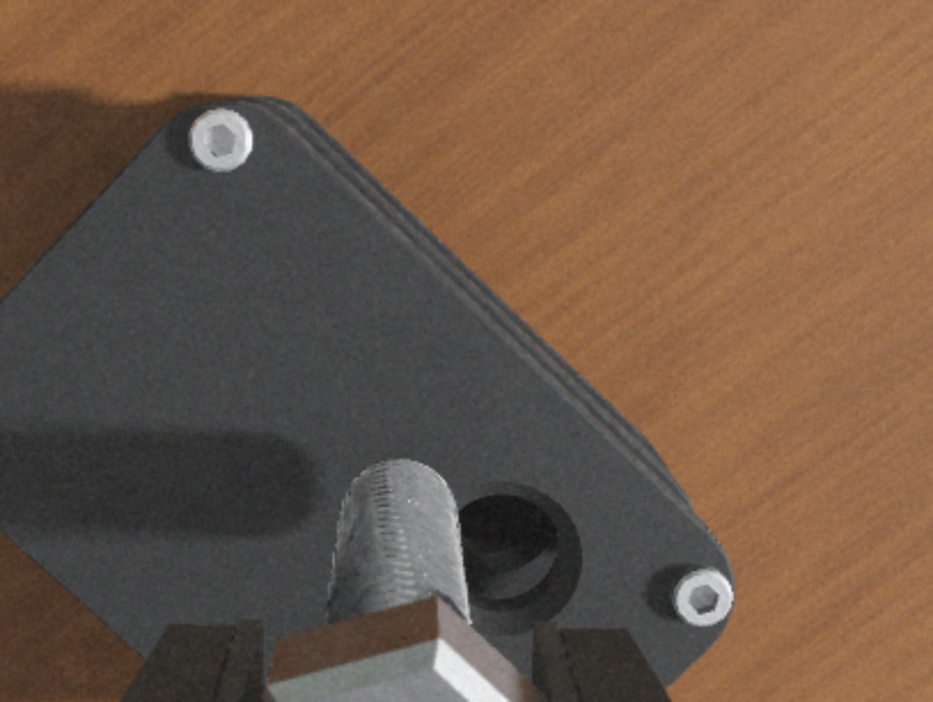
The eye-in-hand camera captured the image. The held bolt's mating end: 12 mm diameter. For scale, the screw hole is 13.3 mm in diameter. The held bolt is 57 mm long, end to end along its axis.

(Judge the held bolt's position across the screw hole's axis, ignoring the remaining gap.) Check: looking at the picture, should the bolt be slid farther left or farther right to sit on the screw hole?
Farther right

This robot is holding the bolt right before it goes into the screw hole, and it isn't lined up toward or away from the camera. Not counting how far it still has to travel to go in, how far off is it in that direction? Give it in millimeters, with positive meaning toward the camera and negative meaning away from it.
+9.0 mm

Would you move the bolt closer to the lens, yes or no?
No

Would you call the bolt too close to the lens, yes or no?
Yes
